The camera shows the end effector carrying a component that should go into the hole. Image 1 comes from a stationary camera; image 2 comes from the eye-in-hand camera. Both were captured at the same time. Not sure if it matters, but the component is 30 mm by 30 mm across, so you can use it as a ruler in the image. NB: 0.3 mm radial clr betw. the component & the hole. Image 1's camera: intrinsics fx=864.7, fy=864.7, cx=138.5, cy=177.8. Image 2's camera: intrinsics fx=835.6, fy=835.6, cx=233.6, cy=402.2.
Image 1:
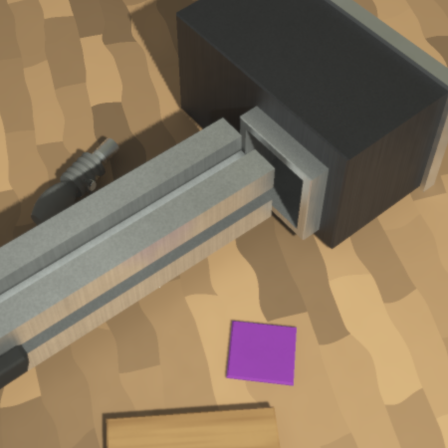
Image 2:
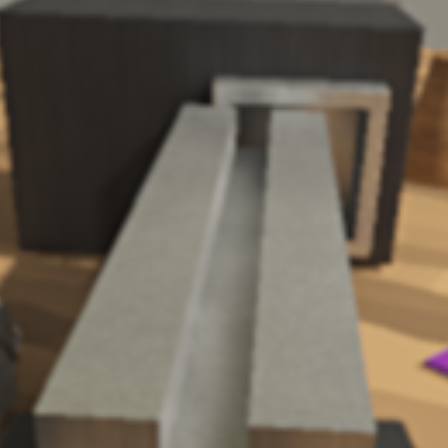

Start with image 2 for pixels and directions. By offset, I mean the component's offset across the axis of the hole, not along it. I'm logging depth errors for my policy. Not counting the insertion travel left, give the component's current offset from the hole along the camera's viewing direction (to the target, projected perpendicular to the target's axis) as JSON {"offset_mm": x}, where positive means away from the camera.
{"offset_mm": -1.3}
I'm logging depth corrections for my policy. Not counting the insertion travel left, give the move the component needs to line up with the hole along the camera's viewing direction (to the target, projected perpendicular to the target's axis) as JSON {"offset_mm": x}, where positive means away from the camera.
{"offset_mm": 1.3}
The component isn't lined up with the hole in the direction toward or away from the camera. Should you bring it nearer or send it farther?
Farther
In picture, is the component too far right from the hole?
No
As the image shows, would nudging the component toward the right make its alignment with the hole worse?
No
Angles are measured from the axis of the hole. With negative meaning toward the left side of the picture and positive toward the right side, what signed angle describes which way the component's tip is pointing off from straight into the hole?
+2.1°
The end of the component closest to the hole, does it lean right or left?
It leans right.
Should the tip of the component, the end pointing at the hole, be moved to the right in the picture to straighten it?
No
